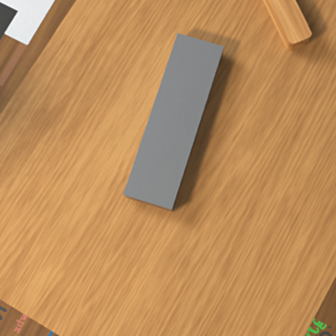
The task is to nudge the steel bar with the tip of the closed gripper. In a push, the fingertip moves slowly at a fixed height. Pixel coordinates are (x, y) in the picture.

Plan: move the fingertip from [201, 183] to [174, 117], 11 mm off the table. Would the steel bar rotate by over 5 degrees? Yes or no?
Yes
